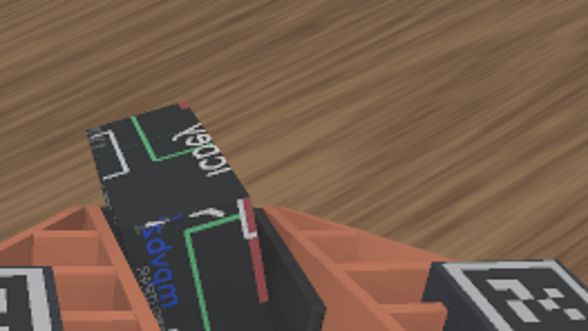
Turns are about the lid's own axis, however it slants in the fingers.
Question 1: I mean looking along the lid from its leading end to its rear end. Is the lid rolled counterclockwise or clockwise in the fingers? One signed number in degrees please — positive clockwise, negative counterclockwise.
18
